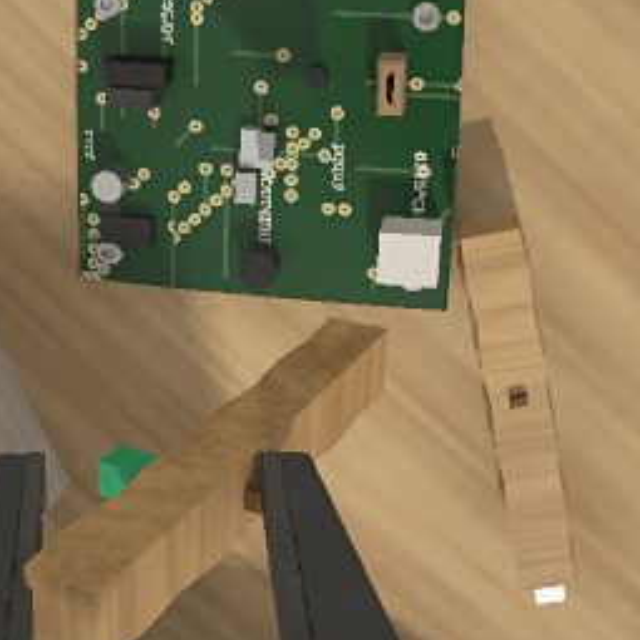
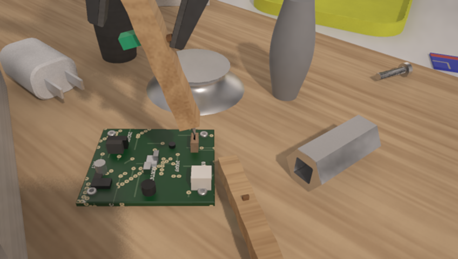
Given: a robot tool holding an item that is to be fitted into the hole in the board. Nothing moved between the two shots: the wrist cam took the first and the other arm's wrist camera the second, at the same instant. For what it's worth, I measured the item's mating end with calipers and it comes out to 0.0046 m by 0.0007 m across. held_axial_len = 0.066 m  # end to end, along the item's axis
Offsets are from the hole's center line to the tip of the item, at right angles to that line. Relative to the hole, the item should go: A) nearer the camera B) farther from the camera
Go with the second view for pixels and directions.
B
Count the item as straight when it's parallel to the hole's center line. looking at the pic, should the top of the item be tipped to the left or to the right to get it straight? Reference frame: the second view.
right
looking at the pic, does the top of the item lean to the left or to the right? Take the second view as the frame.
left
